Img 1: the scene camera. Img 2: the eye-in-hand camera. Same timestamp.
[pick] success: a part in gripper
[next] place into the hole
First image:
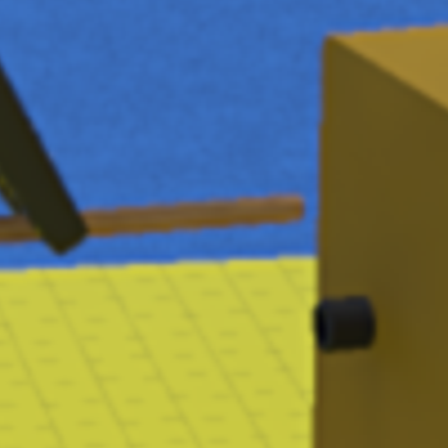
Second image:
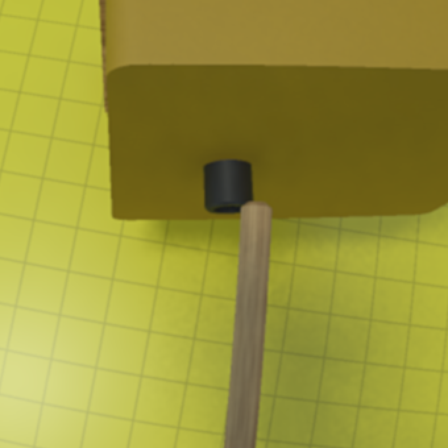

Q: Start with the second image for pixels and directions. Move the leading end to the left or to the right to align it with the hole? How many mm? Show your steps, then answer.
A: Leading end at (256, 203), hole at (229, 209)
Gap along the axis ≈ 3.6 mm
Pushed straight in, it lands at (255, 178)
Its miss has a component of 27.4 px to the right
Scale that way ≈ 6.69 px/mm
Offset = 27.4 / 6.69 = 4.1 mm
So: 4.1 mm left
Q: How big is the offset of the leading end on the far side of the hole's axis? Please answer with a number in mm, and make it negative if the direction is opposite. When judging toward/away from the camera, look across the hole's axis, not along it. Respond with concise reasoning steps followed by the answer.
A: The second image: leading end at (256, 203), hole at (229, 209)
The first image: leading end at (302, 207), hole at (320, 326)
Let g be the gap along the axis, d the offset away from the second image's camera, and s the offset to the right in the second image
s ≈ 4.1 mm
In the second image it looks -0.6 mm out along the axis: 0.98 g + 0.22 d = -0.6
In the first image it looks -17.5 mm across the axis (down is positive): 0.99 d + 0.16 s = -17.5
Solving: g = 3.5 mm, d = -18.3 mm
So: -18.3
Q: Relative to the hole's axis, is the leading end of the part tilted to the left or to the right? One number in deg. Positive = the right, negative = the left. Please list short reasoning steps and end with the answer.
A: Leading end at (256, 203)
30 mm back along its center line: (241, 429)
If it were straight, that would be at (264, 429)
The difference has a component of 22.8 px to the left
At about 7.74 px/mm, that's 22.8 / 7.74 = 2.9 mm
Its tail end leans asin(2.9 / 30) = 6° that way, so its leading end points to the right
So: 6
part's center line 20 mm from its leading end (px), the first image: (170, 217)
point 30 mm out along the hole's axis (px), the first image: (129, 348)
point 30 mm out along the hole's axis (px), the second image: (234, 396)
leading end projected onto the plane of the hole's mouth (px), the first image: (325, 205)
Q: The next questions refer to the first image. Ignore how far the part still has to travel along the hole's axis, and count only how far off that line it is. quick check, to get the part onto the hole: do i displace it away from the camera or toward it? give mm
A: away from the camera, 6.7 mm
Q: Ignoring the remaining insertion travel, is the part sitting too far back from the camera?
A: No.
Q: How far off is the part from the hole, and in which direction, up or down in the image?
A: 17.6 mm up
